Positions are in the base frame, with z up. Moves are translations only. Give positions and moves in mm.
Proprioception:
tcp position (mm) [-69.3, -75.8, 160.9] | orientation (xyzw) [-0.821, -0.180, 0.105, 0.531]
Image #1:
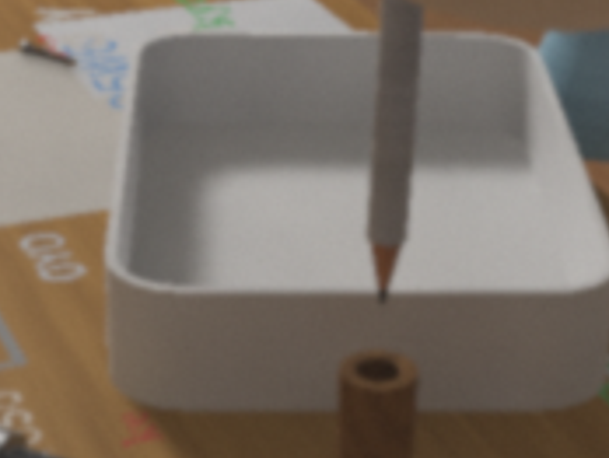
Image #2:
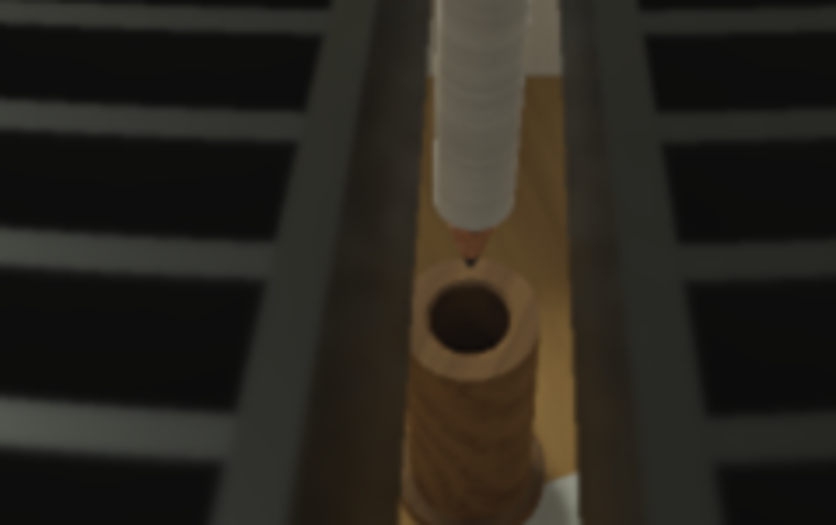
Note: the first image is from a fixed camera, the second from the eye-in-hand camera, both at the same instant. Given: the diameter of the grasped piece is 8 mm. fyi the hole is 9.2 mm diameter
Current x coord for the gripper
-69.3
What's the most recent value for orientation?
[-0.821, -0.180, 0.105, 0.531]
